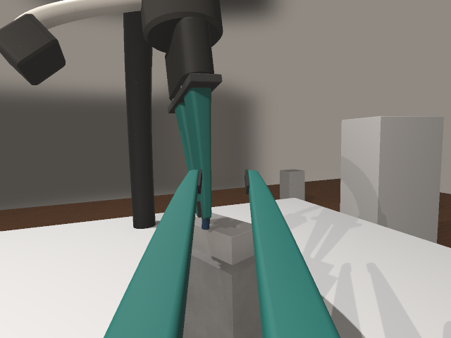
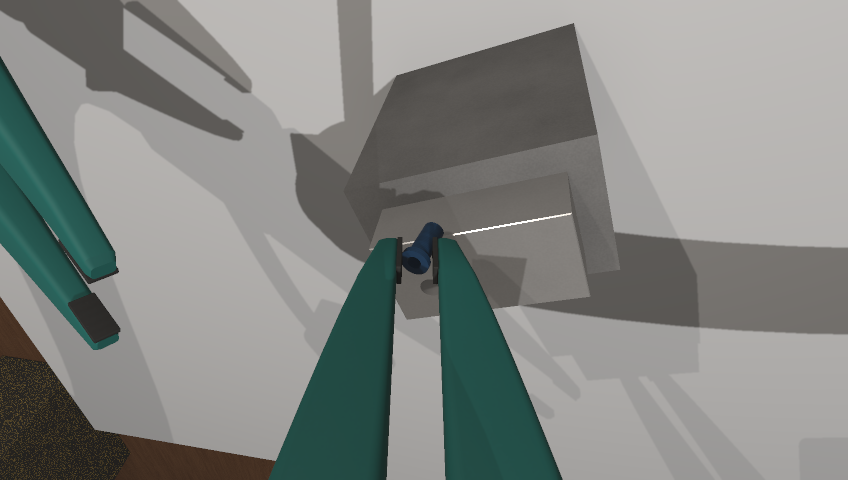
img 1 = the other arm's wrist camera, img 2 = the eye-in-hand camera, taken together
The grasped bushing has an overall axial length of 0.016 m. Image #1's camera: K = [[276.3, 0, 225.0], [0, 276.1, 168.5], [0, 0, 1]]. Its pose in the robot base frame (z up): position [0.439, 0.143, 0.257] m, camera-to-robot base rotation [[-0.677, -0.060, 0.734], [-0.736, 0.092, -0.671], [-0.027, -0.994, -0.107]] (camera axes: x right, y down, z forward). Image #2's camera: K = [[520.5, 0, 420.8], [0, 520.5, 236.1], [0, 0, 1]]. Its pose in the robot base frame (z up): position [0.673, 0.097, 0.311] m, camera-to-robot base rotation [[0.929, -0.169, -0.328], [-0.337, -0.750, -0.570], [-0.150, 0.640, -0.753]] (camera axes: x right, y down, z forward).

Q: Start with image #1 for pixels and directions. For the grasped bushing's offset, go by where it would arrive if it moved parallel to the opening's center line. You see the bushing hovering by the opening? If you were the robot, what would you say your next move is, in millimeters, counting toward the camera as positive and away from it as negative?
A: -10 mm
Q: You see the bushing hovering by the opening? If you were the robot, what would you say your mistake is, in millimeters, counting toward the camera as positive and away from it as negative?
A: +10 mm
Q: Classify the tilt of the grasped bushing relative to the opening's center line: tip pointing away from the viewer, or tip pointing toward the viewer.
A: away
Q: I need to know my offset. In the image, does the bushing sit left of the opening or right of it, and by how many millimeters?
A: Left of it, 28 mm
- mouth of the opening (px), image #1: [237, 226]
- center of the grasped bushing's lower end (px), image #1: [205, 227]
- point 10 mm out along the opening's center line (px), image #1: [236, 215]
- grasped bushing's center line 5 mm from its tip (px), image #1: [205, 222]
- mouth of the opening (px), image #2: [431, 287]
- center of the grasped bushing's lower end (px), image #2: [433, 230]
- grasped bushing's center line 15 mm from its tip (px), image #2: [415, 260]
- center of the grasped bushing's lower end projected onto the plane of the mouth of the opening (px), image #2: [435, 225]
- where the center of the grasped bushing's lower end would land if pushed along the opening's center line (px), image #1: [205, 231]
